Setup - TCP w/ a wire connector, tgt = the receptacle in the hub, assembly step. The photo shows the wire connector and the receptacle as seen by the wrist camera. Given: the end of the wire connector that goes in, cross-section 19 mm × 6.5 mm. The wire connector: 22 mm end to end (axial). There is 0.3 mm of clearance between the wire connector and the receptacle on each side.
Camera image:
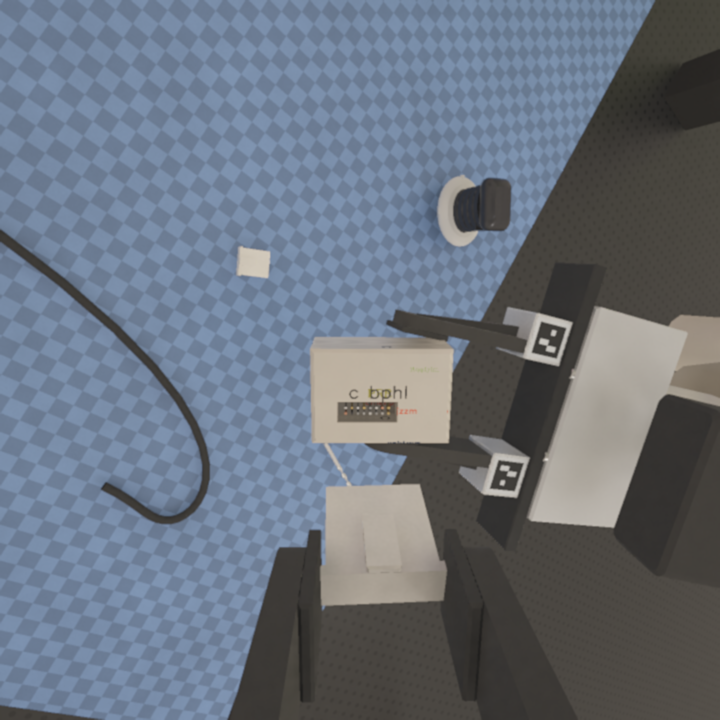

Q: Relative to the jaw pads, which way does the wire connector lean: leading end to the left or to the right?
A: Left

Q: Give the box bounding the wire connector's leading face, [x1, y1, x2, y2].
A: [326, 483, 419, 510]

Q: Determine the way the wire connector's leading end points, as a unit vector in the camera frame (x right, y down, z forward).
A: [-0.06, -0.42, 0.91]

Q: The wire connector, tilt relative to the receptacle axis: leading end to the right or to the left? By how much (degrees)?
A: Left, 2°

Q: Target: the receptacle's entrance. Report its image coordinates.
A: [367, 412]

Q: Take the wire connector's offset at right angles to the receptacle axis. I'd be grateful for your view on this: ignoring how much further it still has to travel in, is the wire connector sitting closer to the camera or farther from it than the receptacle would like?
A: closer

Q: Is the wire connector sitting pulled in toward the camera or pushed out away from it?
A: Pulled in toward the camera, 2.0 mm.

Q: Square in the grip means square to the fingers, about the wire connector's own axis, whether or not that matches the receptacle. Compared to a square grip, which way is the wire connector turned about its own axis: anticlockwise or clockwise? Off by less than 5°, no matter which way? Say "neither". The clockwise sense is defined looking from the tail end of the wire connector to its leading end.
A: neither

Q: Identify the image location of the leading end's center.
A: [372, 497]

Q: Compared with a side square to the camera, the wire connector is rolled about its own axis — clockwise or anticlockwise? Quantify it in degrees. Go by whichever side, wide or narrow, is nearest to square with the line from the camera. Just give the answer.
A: Clockwise, 7°

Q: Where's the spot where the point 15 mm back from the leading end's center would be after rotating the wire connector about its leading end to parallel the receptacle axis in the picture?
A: [375, 540]

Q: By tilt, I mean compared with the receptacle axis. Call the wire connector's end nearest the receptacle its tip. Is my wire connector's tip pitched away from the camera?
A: No.

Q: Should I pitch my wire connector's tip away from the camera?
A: Yes.

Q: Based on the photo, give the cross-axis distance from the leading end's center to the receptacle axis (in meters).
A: 0.0020 m
